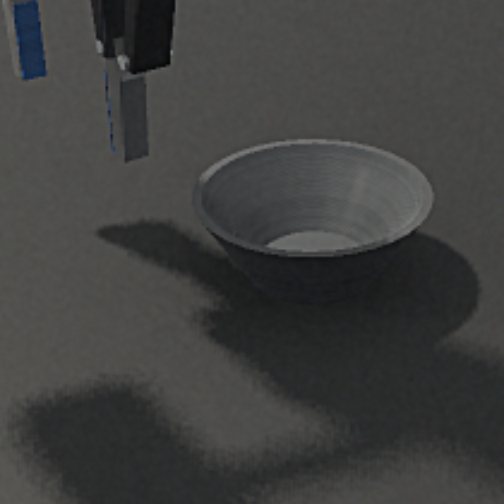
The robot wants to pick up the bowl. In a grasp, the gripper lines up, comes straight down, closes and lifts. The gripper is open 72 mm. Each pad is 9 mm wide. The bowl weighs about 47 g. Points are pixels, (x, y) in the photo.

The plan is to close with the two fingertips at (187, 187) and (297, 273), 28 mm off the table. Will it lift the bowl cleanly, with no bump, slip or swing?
No.
